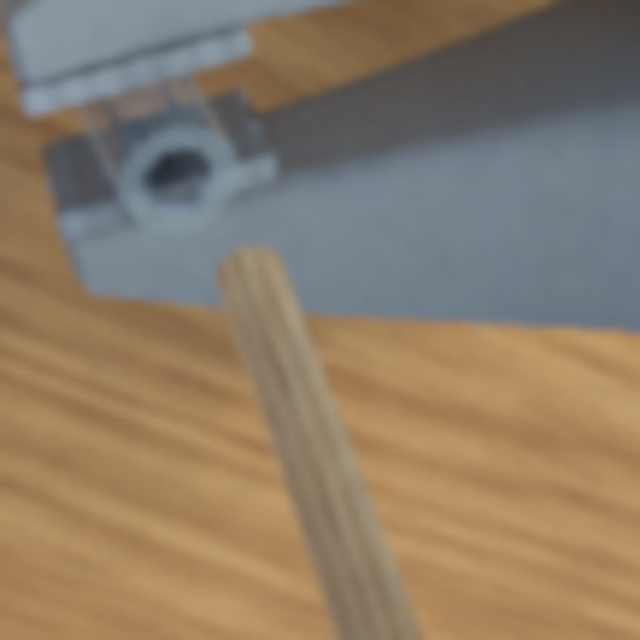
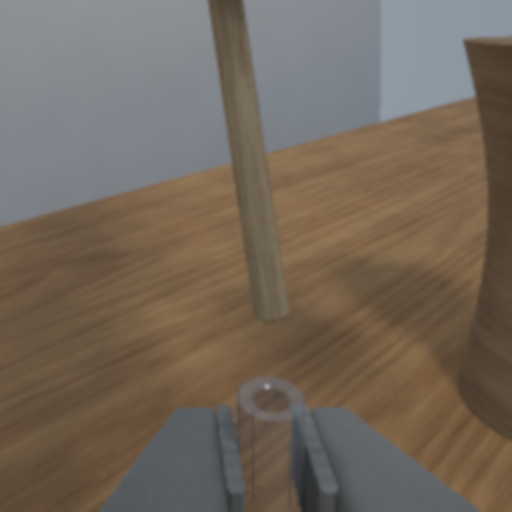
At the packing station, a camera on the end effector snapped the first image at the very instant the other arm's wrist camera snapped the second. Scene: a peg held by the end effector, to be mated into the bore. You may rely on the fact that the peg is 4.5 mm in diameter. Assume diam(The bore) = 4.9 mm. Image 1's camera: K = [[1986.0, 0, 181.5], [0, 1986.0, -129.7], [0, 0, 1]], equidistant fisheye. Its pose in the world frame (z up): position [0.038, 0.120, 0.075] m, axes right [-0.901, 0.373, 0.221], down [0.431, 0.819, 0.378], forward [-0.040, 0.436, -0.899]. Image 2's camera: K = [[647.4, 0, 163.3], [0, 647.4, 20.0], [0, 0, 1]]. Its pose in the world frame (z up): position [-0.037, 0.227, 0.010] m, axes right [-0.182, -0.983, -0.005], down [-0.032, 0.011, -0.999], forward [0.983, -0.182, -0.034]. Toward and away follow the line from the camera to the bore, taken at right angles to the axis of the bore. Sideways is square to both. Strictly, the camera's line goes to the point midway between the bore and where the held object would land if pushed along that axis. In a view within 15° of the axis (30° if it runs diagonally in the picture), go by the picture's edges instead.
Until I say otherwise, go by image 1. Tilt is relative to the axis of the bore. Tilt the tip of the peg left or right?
Left
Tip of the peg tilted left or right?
Right
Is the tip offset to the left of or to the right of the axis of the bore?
right
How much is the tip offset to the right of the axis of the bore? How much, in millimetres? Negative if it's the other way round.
1
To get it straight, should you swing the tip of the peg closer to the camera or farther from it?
farther
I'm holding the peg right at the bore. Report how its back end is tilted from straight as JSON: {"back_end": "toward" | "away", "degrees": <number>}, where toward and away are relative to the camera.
{"back_end": "away", "degrees": 7}
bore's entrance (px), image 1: (178, 180)
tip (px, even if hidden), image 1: (247, 265)
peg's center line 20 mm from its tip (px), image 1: (325, 488)
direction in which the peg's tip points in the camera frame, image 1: [-0.21, -0.51, 0.84]
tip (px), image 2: (272, 316)
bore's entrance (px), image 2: (271, 398)
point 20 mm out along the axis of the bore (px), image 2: (271, 249)
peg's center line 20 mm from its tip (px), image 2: (249, 160)
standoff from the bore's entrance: 12 mm
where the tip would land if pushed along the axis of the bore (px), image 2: (271, 405)
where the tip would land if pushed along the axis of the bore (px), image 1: (198, 175)
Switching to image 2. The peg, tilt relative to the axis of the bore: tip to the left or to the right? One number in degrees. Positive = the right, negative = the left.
8
